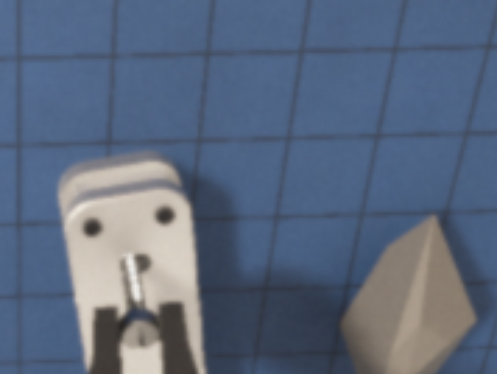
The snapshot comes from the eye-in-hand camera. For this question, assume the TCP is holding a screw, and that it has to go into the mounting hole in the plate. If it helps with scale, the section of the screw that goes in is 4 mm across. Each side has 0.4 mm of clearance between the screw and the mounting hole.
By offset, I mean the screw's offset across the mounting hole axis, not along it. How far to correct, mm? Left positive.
-2.3 mm
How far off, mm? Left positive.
2.3 mm
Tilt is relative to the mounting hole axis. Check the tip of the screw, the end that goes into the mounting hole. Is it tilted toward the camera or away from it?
Toward the camera
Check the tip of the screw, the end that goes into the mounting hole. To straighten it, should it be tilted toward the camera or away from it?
Away from it
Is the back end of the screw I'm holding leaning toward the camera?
No.
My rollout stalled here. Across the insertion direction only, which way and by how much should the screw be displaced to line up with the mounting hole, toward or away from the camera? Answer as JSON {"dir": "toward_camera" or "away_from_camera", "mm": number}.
{"dir": "away_from_camera", "mm": 2.3}
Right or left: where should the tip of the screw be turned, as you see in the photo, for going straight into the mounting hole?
left
